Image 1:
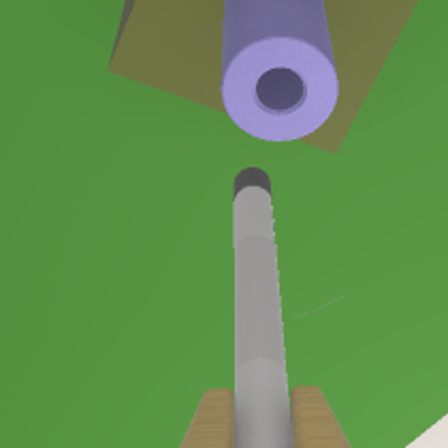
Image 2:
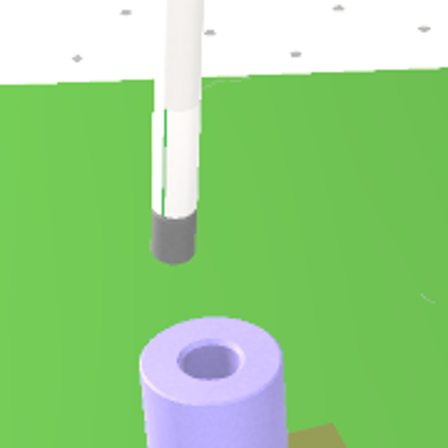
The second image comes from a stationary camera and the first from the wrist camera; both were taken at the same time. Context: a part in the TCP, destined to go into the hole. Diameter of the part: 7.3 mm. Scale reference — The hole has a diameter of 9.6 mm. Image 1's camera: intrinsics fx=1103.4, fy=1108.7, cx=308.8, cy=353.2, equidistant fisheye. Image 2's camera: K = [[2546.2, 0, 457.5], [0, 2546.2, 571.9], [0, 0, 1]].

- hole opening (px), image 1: [279, 90]
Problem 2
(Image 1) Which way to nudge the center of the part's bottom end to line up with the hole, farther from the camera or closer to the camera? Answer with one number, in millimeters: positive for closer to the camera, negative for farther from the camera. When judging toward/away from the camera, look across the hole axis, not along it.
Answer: 14.8
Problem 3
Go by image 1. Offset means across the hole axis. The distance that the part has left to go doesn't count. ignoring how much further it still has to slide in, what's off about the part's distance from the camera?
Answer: it's too far
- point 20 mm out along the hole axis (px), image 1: [283, 137]
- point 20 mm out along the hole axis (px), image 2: [203, 259]
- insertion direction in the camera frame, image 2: [0.00, 0.73, 0.68]
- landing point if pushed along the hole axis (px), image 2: [177, 305]
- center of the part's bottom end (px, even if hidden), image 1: [252, 182]
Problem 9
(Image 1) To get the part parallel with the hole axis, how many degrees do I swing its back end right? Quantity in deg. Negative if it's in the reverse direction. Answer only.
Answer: -1
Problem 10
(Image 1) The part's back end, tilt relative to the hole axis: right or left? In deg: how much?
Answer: right, 1°
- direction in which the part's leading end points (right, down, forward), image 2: [-0.11, 0.65, 0.75]
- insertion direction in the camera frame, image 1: [-0.05, -0.63, 0.77]
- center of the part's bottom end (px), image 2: [173, 254]
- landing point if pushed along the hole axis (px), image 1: [251, 156]
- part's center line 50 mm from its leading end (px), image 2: [180, 6]
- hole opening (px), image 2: [211, 359]
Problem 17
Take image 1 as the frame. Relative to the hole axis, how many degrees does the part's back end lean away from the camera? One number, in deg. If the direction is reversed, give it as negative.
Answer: -8
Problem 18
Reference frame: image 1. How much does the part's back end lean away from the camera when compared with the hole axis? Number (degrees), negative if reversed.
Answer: -8
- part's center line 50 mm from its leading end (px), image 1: [257, 301]
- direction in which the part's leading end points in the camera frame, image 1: [-0.06, -0.51, 0.86]
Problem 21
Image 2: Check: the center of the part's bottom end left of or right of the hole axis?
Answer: left
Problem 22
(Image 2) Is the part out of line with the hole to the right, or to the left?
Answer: left
